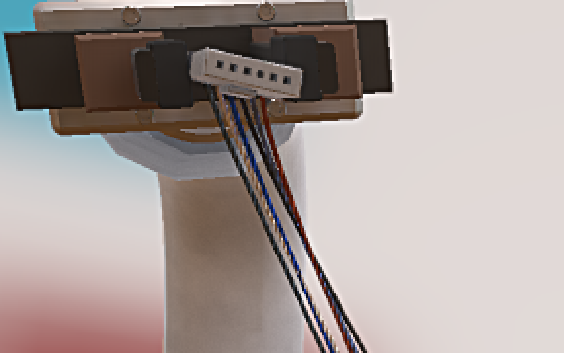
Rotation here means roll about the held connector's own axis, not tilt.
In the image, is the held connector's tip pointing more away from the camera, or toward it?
Toward

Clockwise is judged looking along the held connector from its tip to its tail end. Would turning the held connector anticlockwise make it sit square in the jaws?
Yes

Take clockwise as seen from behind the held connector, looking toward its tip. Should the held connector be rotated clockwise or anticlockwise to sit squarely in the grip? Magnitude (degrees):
15° clockwise

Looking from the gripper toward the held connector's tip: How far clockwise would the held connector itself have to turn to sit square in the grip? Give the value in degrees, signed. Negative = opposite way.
15
